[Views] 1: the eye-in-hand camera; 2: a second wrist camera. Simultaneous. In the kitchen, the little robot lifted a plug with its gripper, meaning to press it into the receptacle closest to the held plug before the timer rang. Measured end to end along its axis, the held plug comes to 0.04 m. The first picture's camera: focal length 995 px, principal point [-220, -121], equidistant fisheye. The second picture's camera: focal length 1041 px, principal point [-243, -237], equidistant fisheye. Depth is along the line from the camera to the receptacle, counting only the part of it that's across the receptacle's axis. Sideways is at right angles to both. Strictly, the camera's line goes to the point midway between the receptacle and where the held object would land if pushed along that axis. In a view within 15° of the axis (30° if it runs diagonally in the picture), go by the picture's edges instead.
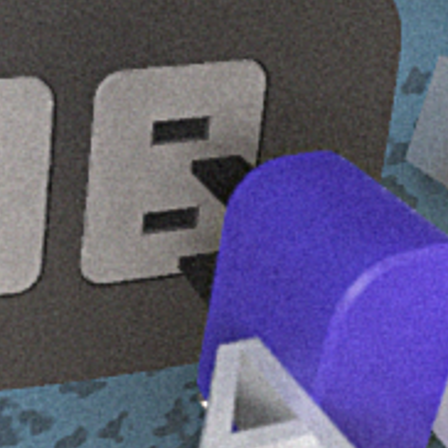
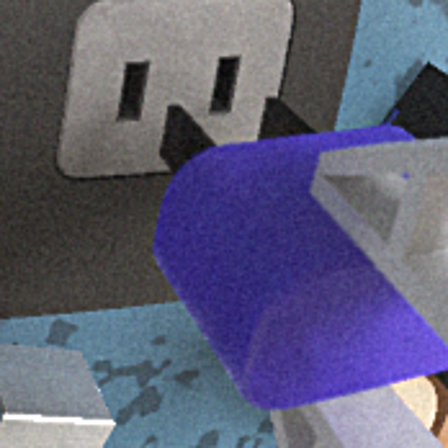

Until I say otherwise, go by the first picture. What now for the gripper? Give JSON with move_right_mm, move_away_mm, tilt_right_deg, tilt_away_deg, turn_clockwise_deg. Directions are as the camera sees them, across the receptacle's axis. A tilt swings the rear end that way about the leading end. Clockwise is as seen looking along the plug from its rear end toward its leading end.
{"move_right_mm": 0.1, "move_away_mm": 0.4, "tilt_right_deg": 0, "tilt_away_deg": 0, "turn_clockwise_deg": 0}

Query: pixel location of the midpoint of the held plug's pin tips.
[207, 210]

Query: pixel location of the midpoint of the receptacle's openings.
[176, 176]

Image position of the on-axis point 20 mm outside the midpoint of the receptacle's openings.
[243, 248]

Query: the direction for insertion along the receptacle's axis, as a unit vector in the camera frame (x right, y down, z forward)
[-0.03, -0.13, 0.99]

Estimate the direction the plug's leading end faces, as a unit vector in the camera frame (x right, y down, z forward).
[-0.03, -0.14, 0.99]

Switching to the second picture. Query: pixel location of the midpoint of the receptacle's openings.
[179, 88]

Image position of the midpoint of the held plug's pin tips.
[217, 124]

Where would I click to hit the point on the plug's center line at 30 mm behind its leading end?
[347, 264]

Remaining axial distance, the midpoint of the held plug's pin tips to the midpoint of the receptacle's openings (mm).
11 mm

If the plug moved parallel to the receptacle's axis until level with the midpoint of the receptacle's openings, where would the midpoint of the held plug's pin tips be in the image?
[182, 86]

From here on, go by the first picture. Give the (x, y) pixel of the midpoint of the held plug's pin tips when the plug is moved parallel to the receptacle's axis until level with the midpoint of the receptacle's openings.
[173, 175]
